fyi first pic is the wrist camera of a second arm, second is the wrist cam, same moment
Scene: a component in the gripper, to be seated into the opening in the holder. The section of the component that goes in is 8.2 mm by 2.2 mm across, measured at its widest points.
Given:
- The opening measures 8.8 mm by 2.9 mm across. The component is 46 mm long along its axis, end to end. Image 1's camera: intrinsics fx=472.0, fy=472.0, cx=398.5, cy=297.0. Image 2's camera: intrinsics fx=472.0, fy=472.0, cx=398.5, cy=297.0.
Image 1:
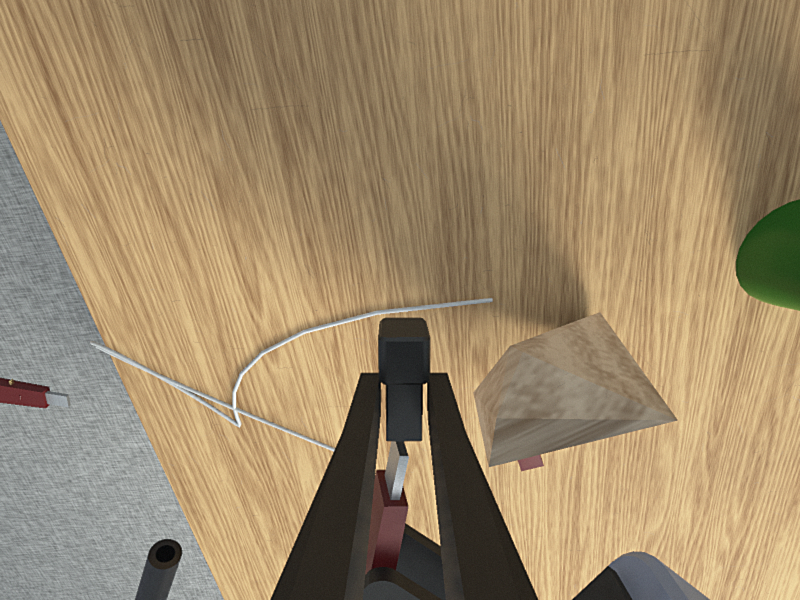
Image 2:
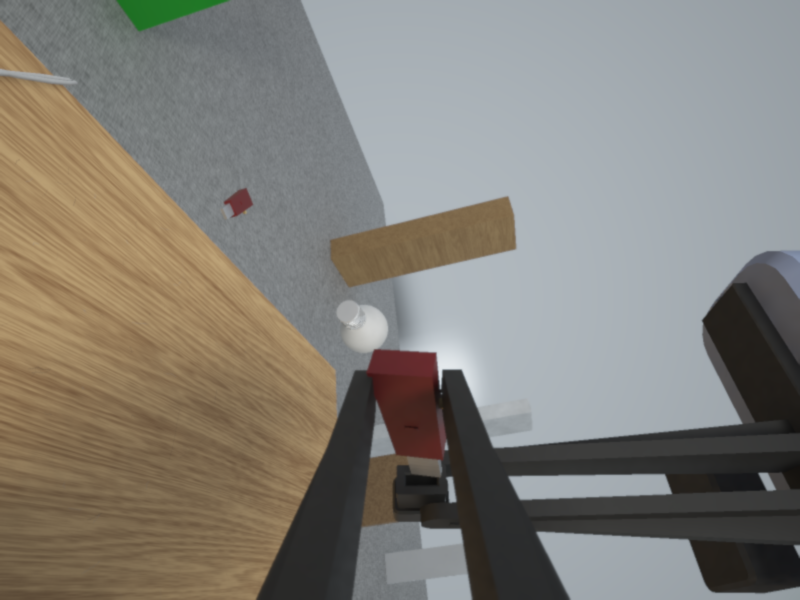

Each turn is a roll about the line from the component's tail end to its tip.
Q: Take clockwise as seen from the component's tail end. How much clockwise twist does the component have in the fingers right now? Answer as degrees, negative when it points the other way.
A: +12
